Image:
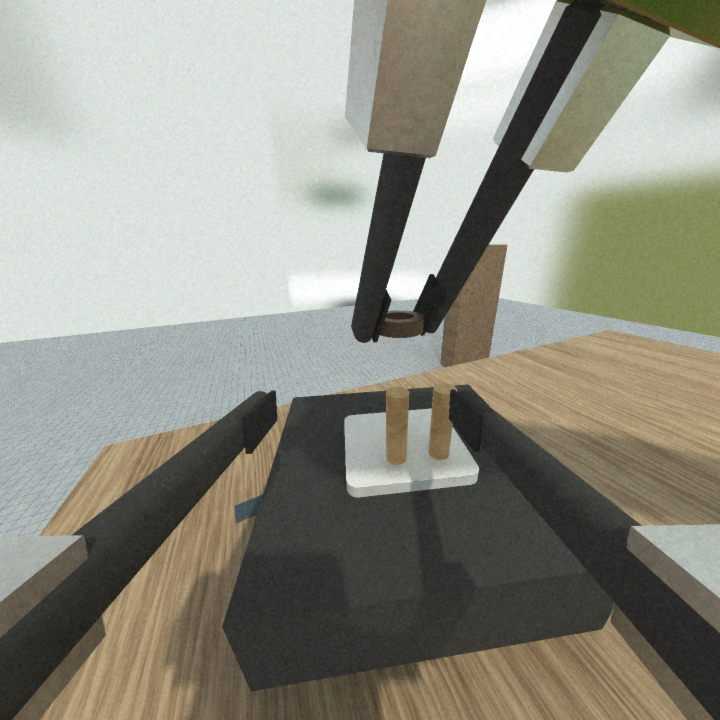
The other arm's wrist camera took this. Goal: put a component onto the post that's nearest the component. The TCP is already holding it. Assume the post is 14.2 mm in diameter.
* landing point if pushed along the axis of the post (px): (397, 391)
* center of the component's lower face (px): (398, 330)
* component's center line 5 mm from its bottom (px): (398, 321)

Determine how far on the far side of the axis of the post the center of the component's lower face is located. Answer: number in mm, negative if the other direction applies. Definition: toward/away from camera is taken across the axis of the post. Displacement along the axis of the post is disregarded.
0.8
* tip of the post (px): (397, 392)
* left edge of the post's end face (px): (386, 391)
